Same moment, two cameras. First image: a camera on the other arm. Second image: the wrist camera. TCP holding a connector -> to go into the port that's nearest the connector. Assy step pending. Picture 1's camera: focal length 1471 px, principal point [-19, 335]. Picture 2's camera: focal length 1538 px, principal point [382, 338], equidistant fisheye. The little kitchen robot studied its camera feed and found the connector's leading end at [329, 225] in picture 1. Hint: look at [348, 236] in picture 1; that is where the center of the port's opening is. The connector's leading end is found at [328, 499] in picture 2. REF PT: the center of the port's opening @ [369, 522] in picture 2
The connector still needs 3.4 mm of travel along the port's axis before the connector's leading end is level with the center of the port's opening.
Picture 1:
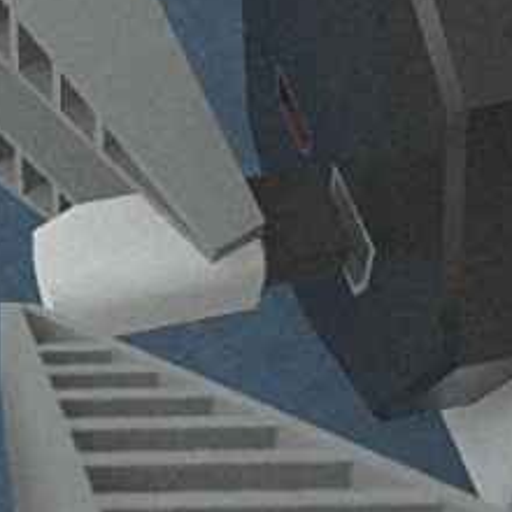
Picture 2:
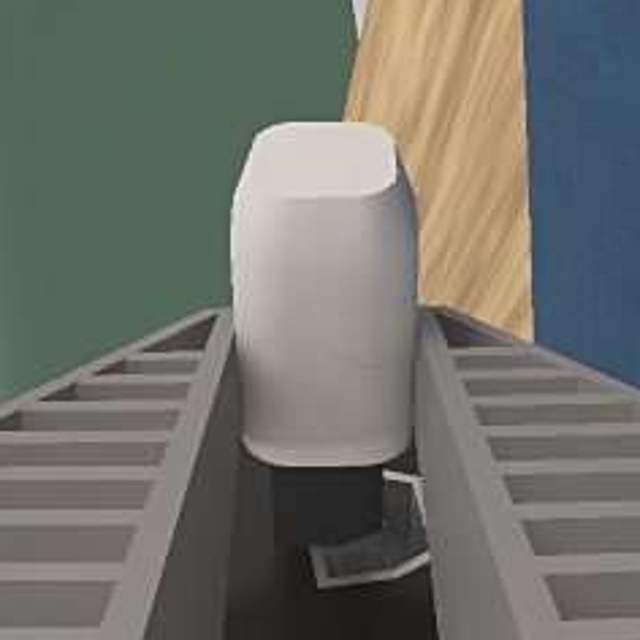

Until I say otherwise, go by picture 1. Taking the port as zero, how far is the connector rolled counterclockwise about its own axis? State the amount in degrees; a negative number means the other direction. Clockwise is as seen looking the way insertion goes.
-9
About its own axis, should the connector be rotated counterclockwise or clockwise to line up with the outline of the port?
counterclockwise
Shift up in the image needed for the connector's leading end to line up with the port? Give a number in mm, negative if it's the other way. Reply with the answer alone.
-2.0
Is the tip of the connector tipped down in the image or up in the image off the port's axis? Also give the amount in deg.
0°
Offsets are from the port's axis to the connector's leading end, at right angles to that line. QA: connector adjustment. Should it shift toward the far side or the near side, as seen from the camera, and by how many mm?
Far side, 3.6 mm
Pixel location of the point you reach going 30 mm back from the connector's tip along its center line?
[113, 267]
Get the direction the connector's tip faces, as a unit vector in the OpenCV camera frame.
[0.98, -0.19, 0.05]
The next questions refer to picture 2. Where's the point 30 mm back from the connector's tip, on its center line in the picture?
[325, 252]
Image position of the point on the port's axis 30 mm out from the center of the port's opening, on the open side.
[371, 282]
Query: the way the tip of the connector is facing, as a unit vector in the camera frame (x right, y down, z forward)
[-0.01, 0.78, 0.62]
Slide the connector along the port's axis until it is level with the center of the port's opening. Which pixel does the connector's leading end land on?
[328, 523]
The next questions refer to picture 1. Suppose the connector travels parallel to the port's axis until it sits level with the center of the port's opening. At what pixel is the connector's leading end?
[353, 220]
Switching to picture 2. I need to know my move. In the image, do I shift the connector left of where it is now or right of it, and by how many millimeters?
Right of it, 4.1 mm
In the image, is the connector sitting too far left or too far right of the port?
Left
